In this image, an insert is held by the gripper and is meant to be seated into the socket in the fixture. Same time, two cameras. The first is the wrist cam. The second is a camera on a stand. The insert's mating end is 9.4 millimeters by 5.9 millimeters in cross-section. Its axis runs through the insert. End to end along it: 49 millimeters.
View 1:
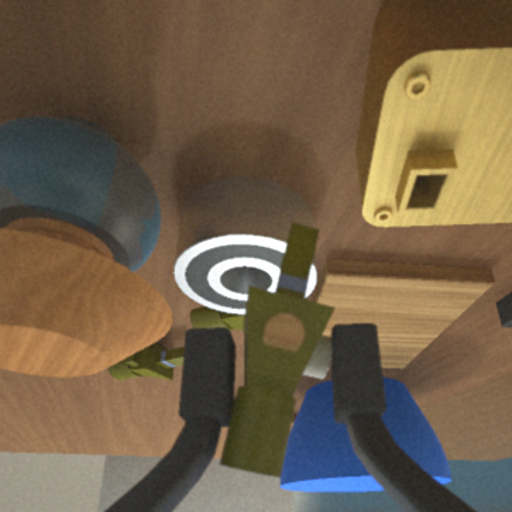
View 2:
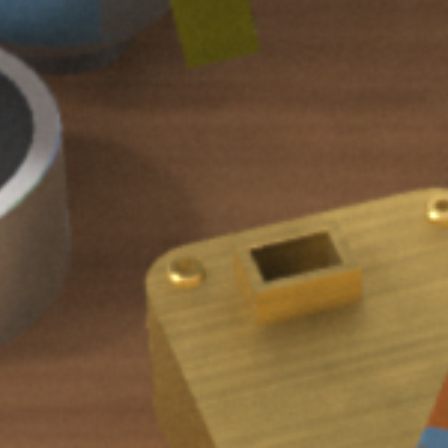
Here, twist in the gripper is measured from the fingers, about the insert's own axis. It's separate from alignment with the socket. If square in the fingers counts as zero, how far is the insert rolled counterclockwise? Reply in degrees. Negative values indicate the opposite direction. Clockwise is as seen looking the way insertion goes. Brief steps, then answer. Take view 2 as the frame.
Across its tip, its midline runs from (188, 58) to (256, 41)
Square in the fingers, that would run from (189, 61) to (255, 39)
So it's rolled about 10° clockwise
Answer: -10

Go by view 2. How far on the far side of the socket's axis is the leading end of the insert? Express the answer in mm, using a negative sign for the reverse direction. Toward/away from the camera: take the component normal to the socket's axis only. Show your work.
View 2: tip at (222, 50), socket at (296, 254)
View 1: tip at (301, 236), socket at (426, 192)
Let g be the gap along the axis, d the offset away from view 2's camera, and s the offset to the right in view 2
s ≈ -8.1 mm
In view 2 it looks 26.1 mm out along the axis: 0.75 g + 0.66 d + 0.01 s = 26.1
In view 1 it looks 1.0 mm out along the axis: 0.75 g - 0.42 d - 0.51 s = 1.0
Solving: g = 11.0 mm, d = 27.1 mm
Answer: 27.1

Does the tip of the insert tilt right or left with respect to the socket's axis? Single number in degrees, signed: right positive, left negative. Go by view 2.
11

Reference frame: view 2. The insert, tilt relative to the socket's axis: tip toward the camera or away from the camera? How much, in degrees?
toward, 11°

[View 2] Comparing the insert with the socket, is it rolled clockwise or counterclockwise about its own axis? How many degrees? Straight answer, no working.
clockwise, 11°

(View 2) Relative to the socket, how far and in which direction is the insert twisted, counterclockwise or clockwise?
It's twisted 11° clockwise.
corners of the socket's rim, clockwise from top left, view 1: (417, 175), (447, 174), (433, 208), (406, 209)
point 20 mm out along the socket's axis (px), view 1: (440, 267)
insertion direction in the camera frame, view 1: [-0.02, -0.92, 0.40]
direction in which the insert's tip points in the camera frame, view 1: [0.20, -0.94, 0.27]
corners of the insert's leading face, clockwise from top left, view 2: (186, 48), (254, 32), (258, 51), (189, 68)
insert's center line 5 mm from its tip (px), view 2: (213, 15)
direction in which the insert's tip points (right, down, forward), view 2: [0.21, 0.87, 0.45]
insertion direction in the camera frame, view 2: [0.02, 0.79, 0.61]
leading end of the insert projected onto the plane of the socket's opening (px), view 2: (225, 117)
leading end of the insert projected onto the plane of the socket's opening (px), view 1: (300, 197)
